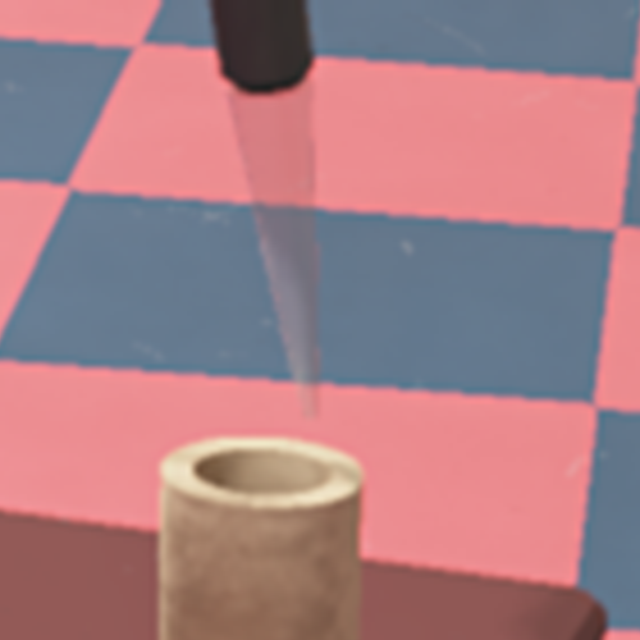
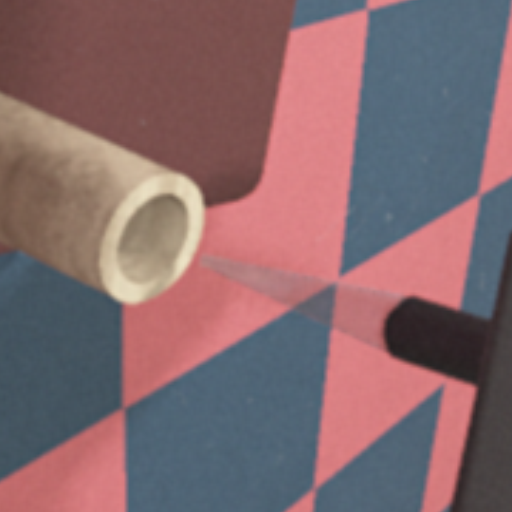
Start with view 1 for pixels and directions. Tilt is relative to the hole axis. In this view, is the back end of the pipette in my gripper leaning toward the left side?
Yes

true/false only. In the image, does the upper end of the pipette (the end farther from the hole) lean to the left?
true

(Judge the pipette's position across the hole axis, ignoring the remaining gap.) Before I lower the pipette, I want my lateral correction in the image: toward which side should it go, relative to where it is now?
The left.

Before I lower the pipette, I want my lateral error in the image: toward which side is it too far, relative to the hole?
The right.

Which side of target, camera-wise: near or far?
Far.
